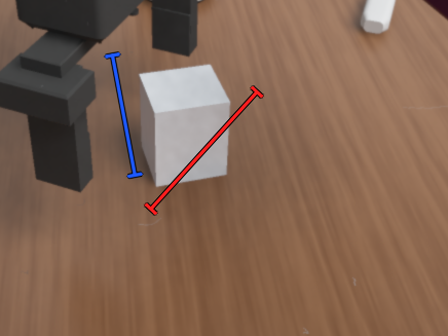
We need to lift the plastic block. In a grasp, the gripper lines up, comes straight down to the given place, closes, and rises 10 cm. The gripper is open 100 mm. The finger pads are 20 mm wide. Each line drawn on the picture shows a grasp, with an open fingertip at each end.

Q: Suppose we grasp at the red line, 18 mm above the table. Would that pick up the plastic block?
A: No.
